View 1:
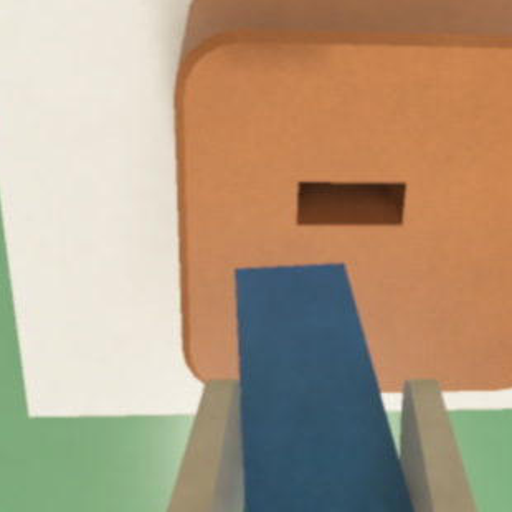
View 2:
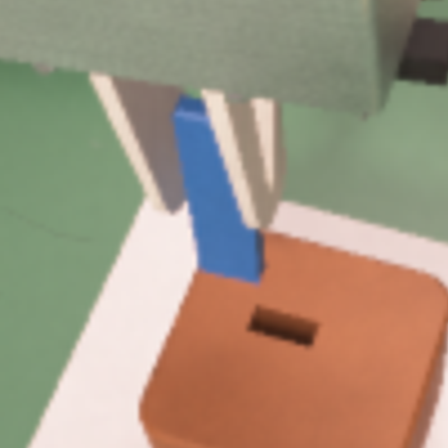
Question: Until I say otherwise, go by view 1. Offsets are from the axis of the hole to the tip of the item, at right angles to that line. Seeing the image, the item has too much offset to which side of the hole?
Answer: The left
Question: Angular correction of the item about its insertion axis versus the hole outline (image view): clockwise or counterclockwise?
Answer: clockwise
